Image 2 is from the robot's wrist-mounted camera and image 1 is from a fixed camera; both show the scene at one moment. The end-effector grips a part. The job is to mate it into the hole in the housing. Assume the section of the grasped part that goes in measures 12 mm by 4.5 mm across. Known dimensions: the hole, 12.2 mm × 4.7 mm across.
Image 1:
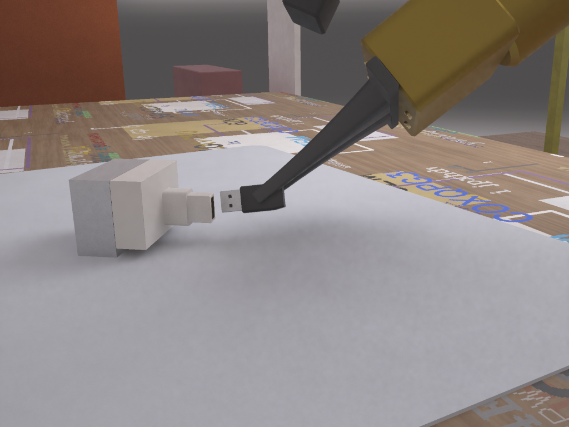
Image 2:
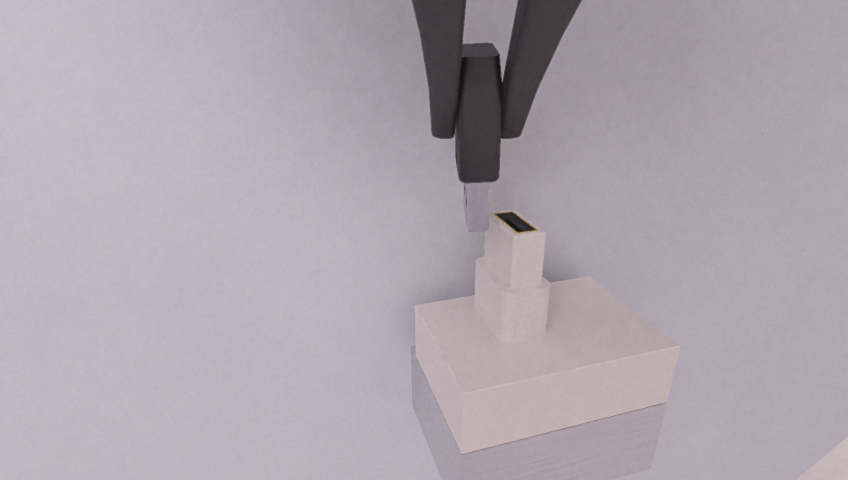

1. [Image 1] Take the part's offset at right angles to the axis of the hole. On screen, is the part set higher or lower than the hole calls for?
higher
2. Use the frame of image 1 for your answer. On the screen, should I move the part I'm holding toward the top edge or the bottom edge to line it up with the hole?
bottom
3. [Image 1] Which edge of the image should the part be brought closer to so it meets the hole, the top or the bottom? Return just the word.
bottom
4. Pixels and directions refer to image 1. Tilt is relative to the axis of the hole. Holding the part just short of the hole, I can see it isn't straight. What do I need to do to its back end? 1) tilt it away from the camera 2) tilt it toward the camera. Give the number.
2
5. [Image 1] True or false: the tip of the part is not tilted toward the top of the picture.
True
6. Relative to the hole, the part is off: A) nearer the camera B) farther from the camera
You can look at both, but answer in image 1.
B
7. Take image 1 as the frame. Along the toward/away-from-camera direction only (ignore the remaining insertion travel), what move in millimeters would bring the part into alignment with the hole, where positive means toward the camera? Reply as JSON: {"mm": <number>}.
{"mm": 9.5}
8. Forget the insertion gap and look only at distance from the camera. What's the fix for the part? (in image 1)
Move it toward the camera.
